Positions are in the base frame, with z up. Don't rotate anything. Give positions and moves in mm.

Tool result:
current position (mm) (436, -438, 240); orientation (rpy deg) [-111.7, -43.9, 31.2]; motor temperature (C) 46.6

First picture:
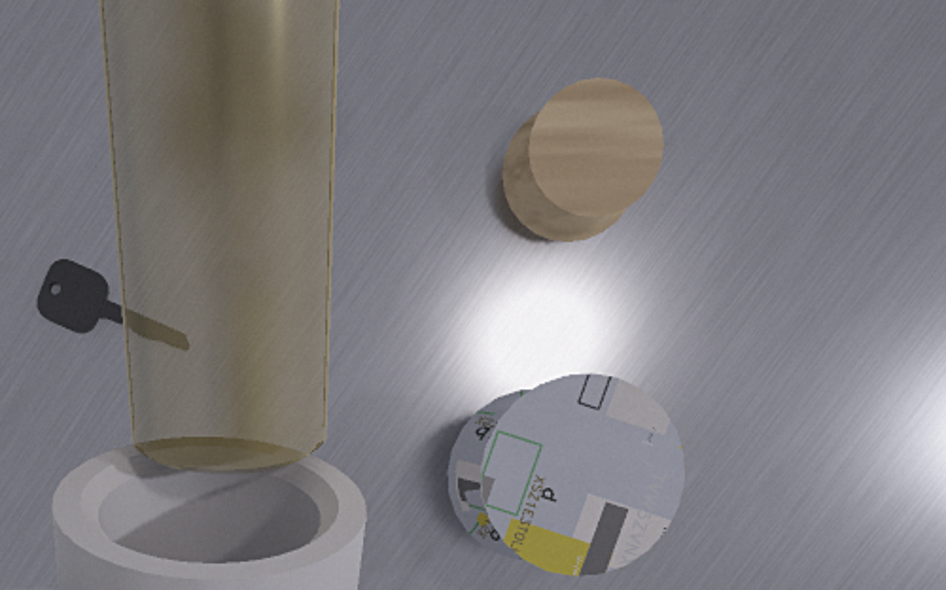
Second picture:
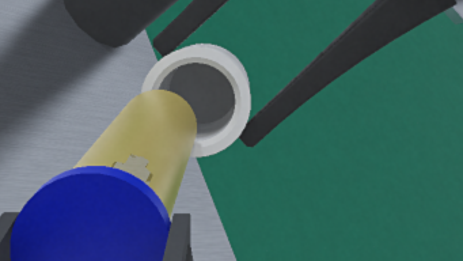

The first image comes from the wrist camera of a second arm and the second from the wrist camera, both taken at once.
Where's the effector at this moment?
(436, -438, 240)

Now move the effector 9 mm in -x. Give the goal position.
(427, -438, 240)
